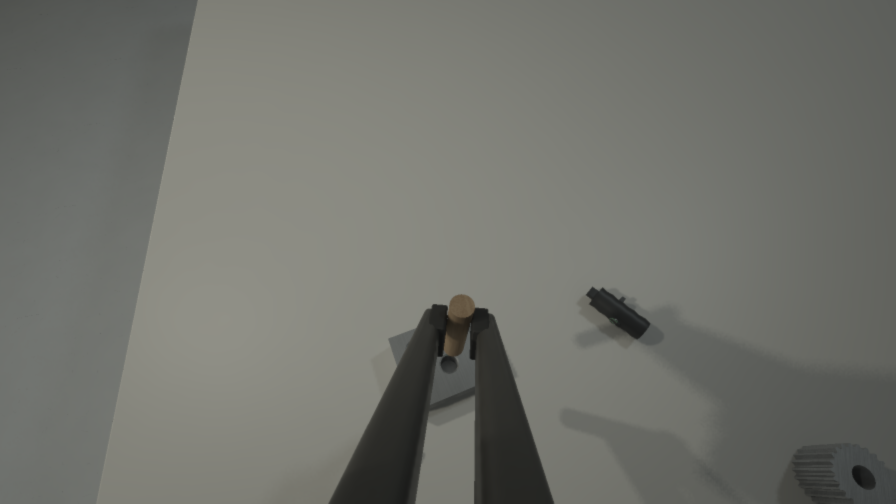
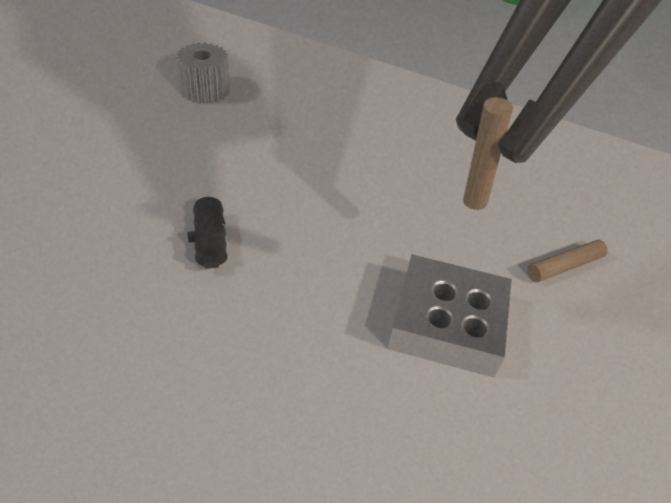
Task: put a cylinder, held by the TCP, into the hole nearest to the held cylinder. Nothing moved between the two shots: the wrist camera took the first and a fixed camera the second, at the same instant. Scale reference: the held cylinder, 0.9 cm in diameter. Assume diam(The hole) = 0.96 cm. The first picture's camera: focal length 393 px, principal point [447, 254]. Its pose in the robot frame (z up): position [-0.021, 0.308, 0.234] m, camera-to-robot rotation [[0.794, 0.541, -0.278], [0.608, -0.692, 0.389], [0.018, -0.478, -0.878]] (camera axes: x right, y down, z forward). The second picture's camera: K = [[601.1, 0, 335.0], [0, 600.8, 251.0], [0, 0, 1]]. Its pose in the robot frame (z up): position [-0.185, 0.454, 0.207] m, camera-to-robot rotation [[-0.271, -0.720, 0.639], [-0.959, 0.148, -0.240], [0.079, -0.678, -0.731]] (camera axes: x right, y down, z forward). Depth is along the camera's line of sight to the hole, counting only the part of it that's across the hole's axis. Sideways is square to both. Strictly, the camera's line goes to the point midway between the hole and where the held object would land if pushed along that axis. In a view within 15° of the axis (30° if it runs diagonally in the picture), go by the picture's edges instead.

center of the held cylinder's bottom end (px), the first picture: [453, 346]
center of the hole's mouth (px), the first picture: [449, 363]
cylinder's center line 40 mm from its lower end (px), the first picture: [461, 307]
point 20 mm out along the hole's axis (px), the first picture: [449, 354]
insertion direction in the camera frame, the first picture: [-0.02, 0.48, 0.88]
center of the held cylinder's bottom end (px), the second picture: [475, 201]
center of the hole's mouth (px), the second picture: [444, 290]
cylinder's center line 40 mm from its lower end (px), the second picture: [497, 110]
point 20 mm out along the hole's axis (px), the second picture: [455, 259]
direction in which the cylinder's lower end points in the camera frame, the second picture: [0.00, 0.66, 0.76]
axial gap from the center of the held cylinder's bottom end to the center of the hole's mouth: 48 mm
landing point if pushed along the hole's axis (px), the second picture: [447, 284]
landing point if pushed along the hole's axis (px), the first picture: [450, 370]
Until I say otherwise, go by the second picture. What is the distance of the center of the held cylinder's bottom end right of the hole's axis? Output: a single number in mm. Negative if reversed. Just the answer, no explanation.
0
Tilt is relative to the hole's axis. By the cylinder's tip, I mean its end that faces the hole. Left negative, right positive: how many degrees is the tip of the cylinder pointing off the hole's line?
4°
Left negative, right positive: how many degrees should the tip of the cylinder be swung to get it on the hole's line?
-4°
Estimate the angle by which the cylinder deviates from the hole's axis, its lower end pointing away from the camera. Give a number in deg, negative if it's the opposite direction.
+3
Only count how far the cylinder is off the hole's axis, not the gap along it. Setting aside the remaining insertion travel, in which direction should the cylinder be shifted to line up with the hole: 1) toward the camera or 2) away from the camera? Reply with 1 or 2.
1
